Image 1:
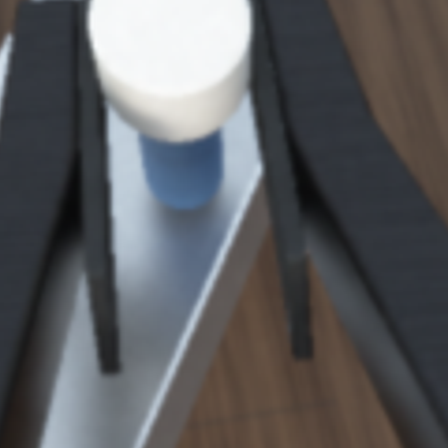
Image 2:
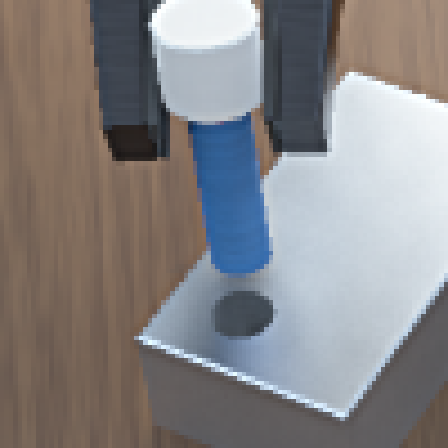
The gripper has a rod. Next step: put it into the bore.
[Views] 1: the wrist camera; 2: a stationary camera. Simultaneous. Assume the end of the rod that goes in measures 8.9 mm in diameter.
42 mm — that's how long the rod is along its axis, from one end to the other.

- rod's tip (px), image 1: (183, 169)
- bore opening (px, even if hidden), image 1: (176, 111)
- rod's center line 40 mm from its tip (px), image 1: (170, 25)
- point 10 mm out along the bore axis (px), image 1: (172, 68)
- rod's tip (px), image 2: (241, 255)
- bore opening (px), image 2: (242, 314)
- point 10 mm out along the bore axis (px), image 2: (233, 266)
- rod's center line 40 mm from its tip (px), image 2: (205, 29)
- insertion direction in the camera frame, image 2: [0.01, 0.62, 0.79]
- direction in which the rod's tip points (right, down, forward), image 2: [0.02, 0.71, 0.71]
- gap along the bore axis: 3.0 mm
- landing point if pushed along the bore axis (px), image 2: (243, 270)
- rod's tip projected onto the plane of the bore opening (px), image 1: (184, 181)

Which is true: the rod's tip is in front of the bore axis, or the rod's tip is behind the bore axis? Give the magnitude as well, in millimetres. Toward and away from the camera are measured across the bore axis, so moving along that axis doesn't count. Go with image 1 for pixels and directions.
in front, 8.6 mm

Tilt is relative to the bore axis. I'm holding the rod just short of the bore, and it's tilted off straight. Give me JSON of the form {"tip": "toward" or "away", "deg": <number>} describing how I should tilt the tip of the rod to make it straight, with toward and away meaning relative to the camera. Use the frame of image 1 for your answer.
{"tip": "toward", "deg": 7}

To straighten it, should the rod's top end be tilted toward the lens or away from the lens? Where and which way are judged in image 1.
Away from the lens, 7 degrees.
